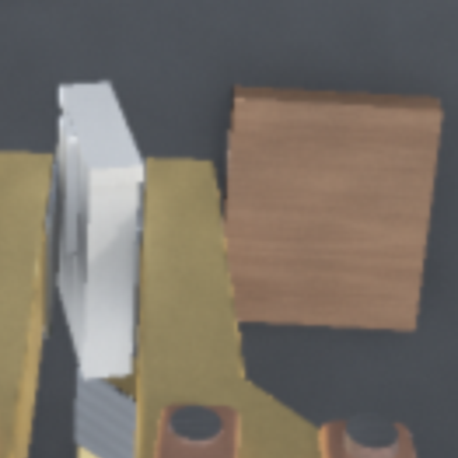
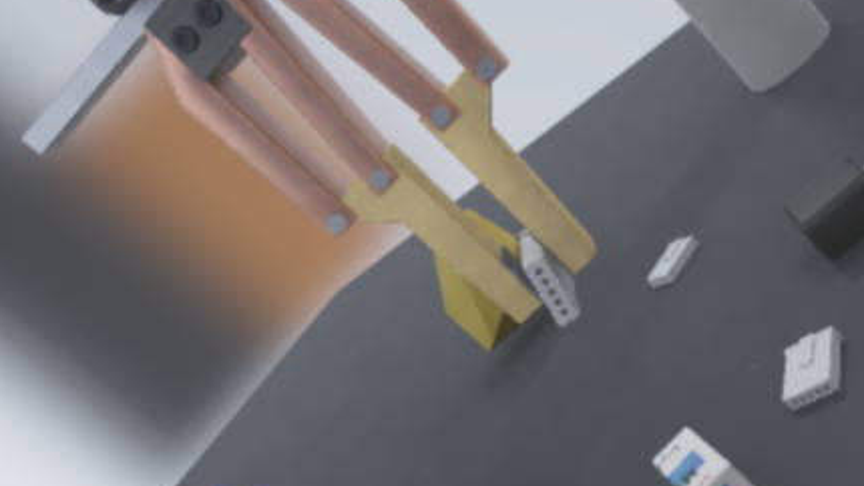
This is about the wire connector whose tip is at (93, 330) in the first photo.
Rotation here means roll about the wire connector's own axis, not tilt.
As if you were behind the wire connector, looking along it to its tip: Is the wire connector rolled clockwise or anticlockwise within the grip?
anticlockwise
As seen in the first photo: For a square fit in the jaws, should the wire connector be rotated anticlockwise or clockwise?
clockwise
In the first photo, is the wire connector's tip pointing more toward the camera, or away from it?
away
